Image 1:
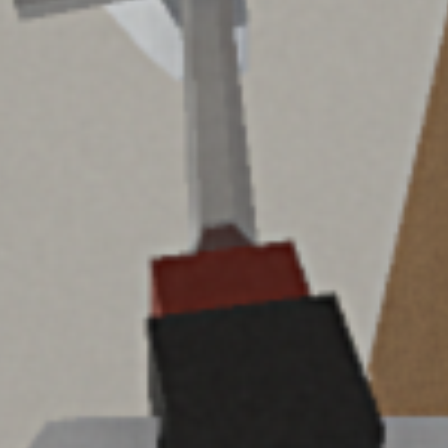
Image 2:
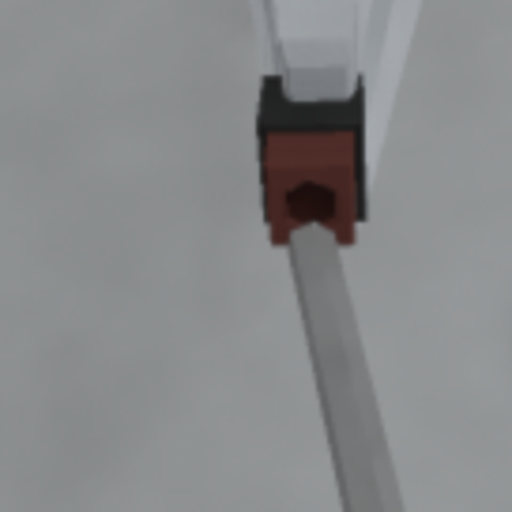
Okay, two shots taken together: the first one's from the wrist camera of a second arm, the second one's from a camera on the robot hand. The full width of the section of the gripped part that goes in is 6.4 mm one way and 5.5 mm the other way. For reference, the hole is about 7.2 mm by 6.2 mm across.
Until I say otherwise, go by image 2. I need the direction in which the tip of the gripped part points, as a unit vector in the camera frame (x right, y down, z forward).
[-0.19, -0.68, 0.71]

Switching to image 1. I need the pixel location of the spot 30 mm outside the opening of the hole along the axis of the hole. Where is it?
[166, 98]

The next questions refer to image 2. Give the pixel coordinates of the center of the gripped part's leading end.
[310, 240]

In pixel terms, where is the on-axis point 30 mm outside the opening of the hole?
[303, 342]

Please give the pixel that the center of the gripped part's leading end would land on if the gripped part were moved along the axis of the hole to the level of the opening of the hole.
[311, 216]

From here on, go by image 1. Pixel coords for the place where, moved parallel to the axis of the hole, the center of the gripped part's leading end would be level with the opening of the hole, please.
[236, 293]

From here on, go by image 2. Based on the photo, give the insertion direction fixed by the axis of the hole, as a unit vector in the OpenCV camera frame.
[-0.01, -0.58, 0.81]

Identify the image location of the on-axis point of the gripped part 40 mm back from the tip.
[366, 481]

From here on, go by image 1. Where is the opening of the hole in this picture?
[220, 295]

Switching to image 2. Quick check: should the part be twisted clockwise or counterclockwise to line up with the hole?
counterclockwise

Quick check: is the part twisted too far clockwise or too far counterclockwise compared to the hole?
clockwise

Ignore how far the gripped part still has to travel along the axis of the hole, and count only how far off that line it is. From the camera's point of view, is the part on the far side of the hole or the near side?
The far side

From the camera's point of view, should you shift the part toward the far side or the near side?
The near side

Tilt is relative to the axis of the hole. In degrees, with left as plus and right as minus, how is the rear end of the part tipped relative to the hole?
-11°

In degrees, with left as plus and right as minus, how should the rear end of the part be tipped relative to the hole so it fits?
+11°

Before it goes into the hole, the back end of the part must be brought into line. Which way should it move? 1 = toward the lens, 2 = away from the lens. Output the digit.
1

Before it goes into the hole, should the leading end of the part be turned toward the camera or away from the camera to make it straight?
away

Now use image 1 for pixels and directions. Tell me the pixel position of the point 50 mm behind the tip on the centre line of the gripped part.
[208, 30]

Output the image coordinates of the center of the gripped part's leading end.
[223, 248]

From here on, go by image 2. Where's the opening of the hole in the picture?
[310, 207]

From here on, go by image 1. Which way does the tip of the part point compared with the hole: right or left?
Left

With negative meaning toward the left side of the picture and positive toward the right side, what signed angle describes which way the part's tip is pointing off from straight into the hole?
-6°
